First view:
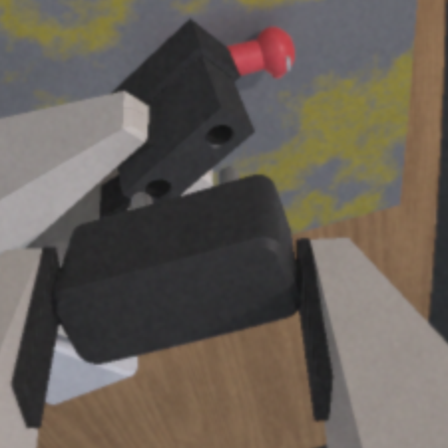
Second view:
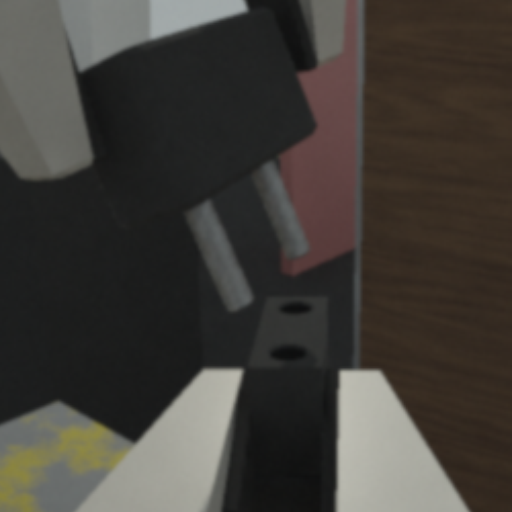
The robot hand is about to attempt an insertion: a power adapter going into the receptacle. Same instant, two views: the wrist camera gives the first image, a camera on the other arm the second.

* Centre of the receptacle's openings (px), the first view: (188,163)
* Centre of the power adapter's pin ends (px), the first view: (185,187)
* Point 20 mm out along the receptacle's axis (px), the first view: (209,230)
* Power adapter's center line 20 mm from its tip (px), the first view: (180,239)
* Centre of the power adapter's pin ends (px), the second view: (272,279)
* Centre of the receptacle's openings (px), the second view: (291,328)
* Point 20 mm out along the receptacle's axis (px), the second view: (289,210)
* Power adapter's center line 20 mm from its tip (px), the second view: (223,165)
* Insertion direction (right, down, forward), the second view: [0.00, 0.96, 0.29]
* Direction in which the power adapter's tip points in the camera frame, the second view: [0.36, 0.90, 0.25]
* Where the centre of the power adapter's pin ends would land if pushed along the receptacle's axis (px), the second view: (273,329)
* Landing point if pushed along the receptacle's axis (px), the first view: (176,159)

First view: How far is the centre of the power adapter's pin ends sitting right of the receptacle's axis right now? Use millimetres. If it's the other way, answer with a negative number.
-2.1

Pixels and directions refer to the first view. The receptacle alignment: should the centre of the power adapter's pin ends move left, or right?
Right

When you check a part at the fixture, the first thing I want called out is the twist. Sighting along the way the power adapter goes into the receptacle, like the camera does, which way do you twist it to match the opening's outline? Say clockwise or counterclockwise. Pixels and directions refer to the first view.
counterclockwise

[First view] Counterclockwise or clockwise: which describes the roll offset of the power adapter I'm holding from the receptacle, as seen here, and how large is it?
Clockwise, 26°.

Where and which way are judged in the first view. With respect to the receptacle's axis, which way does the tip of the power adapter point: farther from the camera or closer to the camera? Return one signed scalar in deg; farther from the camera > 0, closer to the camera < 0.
19

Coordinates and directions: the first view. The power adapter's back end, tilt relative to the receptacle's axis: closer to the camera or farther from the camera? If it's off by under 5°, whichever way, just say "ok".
Closer

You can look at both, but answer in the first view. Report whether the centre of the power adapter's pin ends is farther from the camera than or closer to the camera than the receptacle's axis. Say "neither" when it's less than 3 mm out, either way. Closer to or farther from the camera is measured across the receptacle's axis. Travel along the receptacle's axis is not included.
neither

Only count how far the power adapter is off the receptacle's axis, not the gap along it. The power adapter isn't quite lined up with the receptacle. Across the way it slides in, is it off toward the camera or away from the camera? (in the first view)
toward

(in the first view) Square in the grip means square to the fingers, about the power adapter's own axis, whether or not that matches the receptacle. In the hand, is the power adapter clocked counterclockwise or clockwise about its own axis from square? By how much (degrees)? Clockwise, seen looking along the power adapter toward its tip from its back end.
16° counterclockwise

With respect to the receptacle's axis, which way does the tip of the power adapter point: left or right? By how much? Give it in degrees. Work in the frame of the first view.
10° right

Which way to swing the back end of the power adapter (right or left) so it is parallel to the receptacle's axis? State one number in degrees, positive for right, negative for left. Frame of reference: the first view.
10
